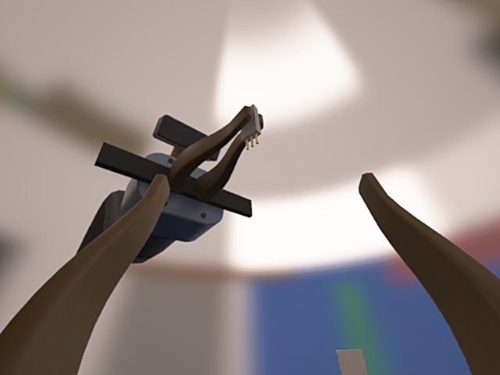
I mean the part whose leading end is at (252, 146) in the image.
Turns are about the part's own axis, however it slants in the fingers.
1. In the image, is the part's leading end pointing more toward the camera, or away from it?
toward

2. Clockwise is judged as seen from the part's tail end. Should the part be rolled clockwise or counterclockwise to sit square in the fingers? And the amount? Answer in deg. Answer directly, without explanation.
clockwise, 12°
